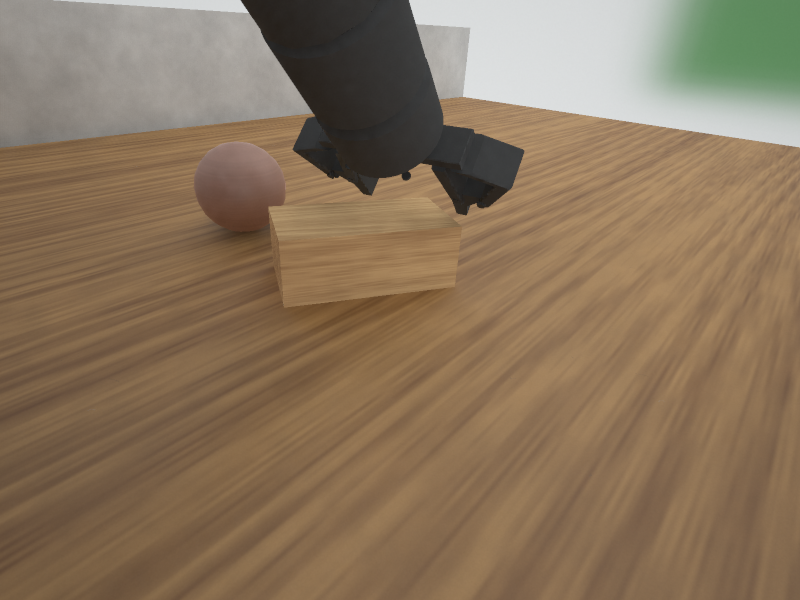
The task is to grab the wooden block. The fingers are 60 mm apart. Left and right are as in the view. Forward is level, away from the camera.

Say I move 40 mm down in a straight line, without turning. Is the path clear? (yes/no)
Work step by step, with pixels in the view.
Path of the gripper's tip: [417, 190] to [413, 246]
Height above the table: 49 mm to 10 mm
After 7 mm, a finger hits the wooden block at [453, 220].
Answer: no
